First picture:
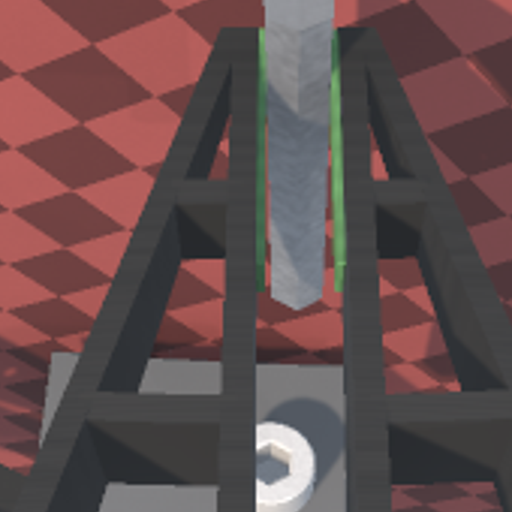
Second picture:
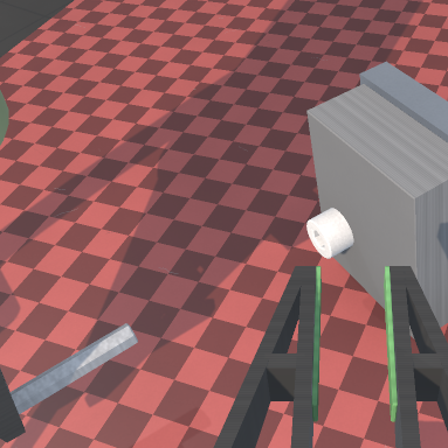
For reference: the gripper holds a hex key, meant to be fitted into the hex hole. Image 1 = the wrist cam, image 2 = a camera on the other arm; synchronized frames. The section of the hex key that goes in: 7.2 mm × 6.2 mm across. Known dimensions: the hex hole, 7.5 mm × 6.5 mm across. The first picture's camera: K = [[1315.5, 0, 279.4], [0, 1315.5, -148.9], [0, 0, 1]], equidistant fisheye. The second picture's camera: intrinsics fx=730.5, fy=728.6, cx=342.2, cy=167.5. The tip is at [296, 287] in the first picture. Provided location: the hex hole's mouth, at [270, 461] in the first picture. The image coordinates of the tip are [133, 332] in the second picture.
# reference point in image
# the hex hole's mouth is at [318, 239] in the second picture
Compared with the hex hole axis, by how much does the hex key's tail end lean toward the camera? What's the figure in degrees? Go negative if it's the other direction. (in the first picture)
-3
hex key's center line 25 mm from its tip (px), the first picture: [297, 173]
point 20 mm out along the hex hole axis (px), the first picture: [269, 419]
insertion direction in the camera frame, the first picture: [0.00, 0.72, 0.69]
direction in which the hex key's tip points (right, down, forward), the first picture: [0.01, 0.75, 0.66]
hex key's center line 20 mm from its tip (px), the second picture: [72, 368]
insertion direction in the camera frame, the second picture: [0.81, -0.43, 0.40]
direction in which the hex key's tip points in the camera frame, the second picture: [0.80, -0.46, 0.37]
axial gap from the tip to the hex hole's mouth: 67.1 mm
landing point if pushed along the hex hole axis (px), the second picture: [312, 232]
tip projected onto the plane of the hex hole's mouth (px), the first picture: [292, 465]

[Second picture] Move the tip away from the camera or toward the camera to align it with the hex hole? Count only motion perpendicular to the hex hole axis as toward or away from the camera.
toward

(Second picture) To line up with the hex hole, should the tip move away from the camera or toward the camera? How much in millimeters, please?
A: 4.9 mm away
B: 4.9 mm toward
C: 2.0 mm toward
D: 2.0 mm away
C
